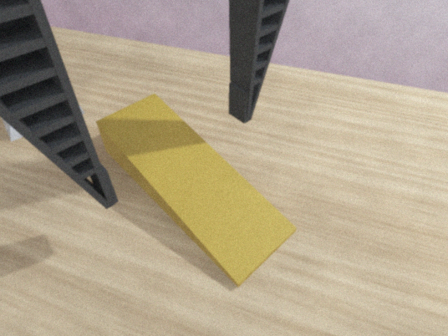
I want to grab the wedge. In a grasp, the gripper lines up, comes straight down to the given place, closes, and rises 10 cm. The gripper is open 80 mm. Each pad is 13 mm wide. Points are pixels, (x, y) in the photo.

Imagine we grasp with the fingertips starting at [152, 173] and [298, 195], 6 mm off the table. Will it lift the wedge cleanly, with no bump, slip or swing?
No.
